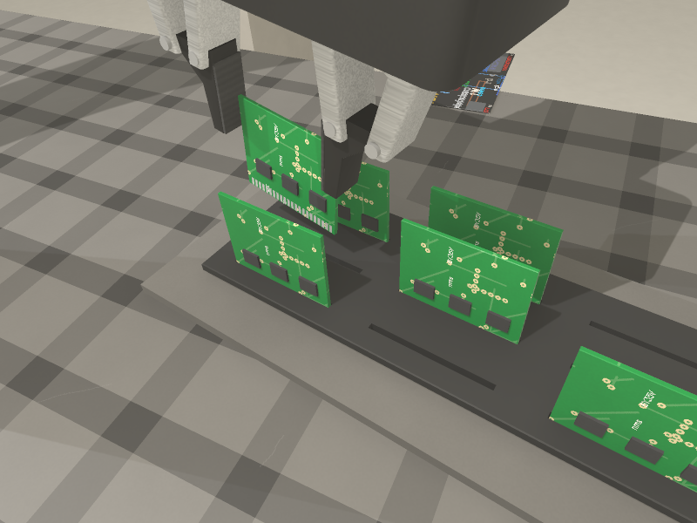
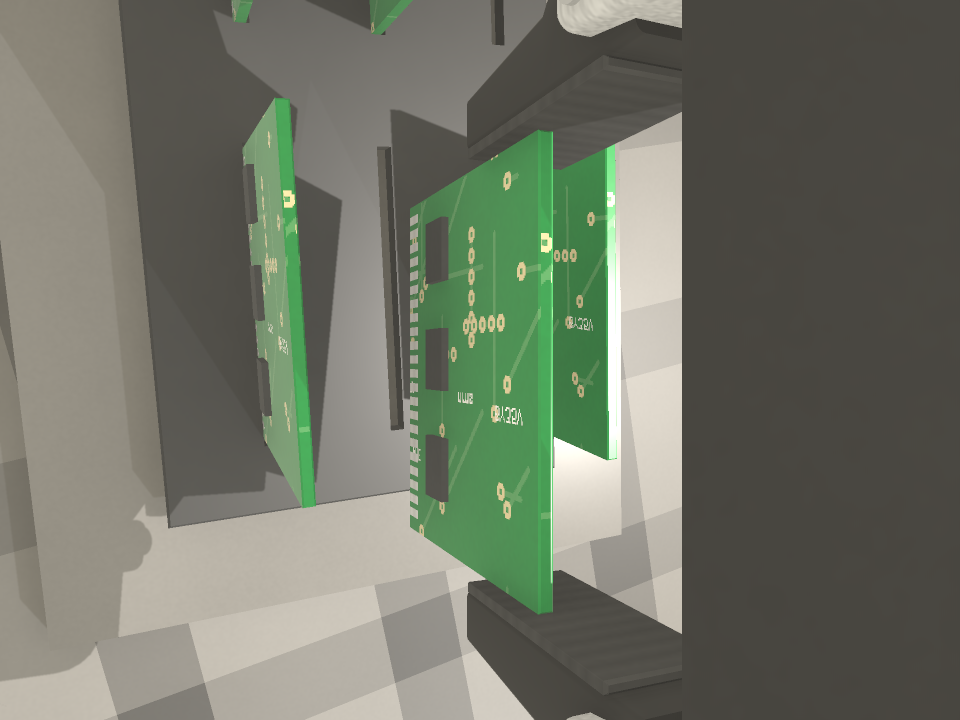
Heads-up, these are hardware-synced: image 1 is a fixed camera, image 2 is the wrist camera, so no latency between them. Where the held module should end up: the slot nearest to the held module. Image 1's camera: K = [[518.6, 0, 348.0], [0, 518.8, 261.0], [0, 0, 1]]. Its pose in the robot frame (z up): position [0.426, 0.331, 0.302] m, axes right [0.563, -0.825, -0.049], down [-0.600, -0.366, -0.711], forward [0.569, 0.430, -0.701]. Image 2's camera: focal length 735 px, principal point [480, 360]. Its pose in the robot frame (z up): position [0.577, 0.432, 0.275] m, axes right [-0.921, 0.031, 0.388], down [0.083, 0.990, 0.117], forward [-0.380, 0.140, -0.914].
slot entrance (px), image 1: [313, 250]
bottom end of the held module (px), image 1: [291, 206]
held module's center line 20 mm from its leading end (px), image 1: [289, 167]
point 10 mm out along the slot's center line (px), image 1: [311, 231]
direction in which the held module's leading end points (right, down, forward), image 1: [-0.04, 0.66, 0.75]
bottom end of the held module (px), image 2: [414, 367]
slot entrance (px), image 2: [390, 292]
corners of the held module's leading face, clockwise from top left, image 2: [409, 211], [419, 212], [419, 523], [409, 523]
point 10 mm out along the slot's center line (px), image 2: [408, 294]
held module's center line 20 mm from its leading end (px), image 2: [466, 369]
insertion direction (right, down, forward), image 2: [-0.39, -0.12, 0.91]
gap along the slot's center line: 17 mm
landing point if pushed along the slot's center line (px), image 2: [383, 354]
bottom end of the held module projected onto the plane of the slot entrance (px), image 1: [296, 238]
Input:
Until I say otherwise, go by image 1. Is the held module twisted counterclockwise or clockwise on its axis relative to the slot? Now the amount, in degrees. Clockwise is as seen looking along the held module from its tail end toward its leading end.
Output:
5° clockwise
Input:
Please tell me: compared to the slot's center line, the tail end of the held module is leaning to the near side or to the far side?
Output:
near side
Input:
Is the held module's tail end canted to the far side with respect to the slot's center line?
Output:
no
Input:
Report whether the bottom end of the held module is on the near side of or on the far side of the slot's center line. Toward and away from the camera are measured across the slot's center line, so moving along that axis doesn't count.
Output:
far side
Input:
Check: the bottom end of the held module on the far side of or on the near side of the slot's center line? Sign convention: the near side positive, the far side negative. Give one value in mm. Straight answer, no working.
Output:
-9
